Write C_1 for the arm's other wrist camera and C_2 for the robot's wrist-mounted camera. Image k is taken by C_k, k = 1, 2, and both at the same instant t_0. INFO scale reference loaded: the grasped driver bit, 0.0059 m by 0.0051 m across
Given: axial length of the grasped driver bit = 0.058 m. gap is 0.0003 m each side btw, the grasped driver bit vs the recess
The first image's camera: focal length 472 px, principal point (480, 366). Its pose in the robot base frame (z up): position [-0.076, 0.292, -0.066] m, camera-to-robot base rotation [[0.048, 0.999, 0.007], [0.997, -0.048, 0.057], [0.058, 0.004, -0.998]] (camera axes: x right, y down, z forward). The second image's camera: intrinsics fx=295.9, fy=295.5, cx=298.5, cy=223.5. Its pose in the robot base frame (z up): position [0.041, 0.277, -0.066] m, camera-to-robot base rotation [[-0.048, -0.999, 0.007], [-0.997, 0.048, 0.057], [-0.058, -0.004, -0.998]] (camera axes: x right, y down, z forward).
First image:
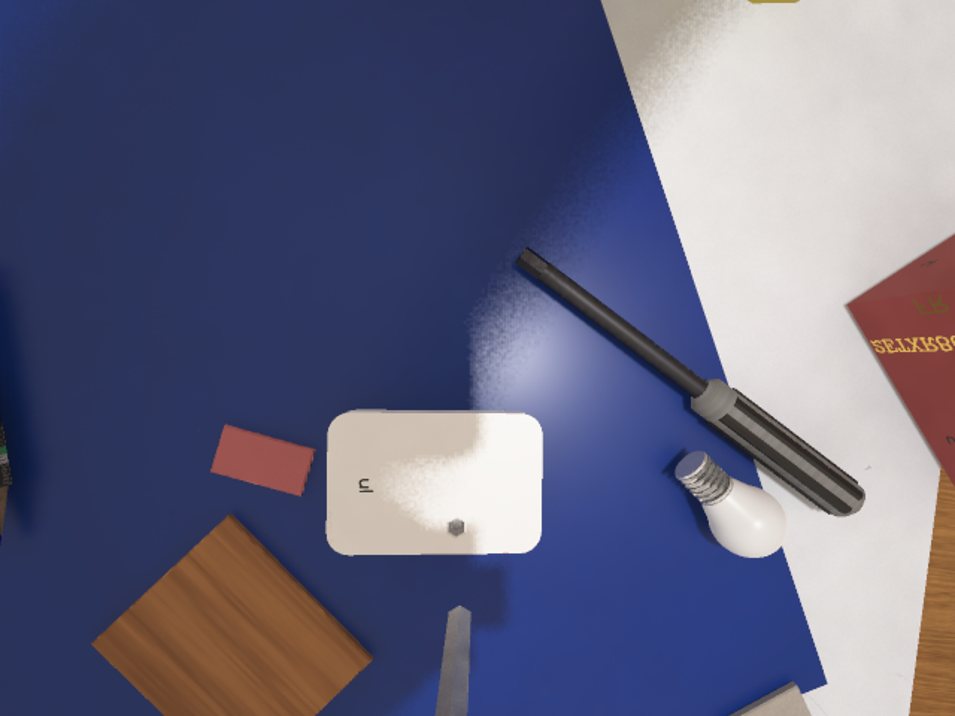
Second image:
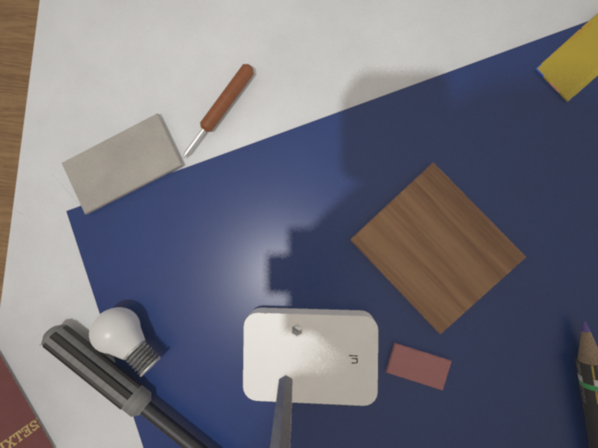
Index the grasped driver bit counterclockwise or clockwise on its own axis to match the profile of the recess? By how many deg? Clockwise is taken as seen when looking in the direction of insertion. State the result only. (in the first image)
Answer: 1 deg clockwise
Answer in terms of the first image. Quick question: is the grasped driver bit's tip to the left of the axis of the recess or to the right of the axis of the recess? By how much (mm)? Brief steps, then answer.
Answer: Tip at (459, 617), recess at (456, 528)
Gap along the axis ≈ 57.0 mm
Pushed straight in, it lands at (457, 530)
Its miss has a component of 1.2 px right
Scale that way ≈ 2.84 px/mm
Offset = 1.2 / 2.84 = 0.4 mm
Final answer: 0.4 mm right
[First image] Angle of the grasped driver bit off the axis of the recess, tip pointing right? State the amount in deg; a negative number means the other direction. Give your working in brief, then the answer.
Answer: Tip at (459, 617)
20 mm back along its center line: (455, 673)
If it were straight, that would be at (461, 673)
The difference has a component of 6.1 px left
At about 5.27 px/mm, that's 6.1 / 5.27 = 1.2 mm
Its rear end leans asin(1.2 / 20) = 3° that way, so its tip points right
Final answer: +3
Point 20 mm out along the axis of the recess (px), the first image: (456, 550)
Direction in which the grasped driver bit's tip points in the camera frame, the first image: [0.00, 0.00, 1.00]
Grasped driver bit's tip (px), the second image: (285, 382)
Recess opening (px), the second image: (296, 330)
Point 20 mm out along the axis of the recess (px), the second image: (294, 344)
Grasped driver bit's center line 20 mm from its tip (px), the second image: (282, 417)
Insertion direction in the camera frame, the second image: [0.06, 0.00, 1.00]
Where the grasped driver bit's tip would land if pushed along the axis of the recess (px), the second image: (296, 328)
